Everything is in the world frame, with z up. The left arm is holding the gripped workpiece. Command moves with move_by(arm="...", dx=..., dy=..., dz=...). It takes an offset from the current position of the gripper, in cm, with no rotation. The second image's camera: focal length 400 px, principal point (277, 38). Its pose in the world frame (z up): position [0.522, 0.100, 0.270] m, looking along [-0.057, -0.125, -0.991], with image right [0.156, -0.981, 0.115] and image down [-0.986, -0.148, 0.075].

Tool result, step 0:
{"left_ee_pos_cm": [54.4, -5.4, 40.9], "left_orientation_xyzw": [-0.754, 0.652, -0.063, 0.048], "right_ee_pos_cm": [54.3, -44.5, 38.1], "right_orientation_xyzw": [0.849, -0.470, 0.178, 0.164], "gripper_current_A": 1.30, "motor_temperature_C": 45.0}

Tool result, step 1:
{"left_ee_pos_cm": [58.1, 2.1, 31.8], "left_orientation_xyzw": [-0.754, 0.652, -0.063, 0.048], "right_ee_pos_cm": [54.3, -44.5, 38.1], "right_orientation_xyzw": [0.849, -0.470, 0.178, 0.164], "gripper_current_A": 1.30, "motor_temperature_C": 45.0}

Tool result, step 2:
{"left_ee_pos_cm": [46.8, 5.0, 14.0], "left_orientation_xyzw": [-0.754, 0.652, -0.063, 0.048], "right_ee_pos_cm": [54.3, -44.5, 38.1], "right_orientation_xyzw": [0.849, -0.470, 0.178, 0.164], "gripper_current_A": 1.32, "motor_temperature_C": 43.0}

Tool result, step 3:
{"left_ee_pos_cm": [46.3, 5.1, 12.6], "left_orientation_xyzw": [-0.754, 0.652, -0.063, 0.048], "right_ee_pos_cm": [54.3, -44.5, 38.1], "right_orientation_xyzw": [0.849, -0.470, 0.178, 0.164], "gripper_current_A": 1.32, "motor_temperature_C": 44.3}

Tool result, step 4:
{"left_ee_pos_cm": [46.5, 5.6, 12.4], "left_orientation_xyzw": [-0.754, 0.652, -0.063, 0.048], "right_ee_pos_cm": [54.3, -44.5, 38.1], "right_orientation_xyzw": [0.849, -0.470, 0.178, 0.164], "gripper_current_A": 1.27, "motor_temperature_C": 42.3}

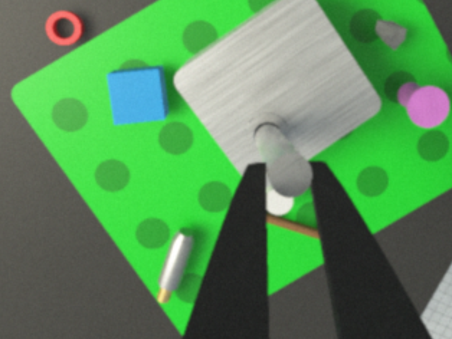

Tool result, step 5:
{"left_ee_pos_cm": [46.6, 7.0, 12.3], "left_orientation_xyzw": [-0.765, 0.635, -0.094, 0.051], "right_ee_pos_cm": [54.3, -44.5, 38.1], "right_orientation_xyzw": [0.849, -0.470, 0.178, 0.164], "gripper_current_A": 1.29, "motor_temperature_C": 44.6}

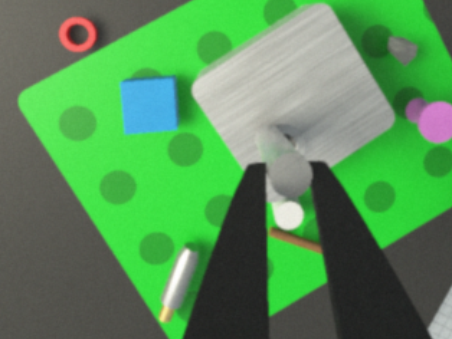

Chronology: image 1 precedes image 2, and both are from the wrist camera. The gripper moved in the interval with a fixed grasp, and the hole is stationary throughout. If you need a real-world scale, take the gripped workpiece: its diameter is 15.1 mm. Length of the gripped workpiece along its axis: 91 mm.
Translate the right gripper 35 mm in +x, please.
move_by(arm="right", dx=3.5, dy=0.0, dz=0.0)
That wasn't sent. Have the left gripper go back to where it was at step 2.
move_by(arm="left", dx=0.2, dy=-2.0, dz=1.7)
